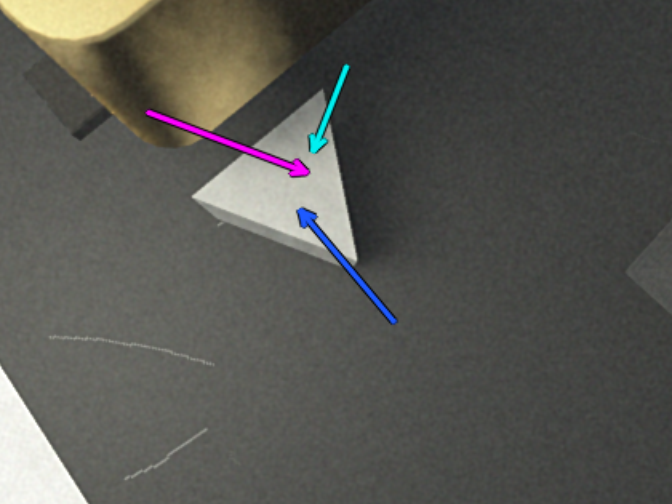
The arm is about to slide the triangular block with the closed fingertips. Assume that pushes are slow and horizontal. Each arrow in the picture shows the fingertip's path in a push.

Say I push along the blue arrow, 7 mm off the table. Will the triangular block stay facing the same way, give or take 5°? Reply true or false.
true
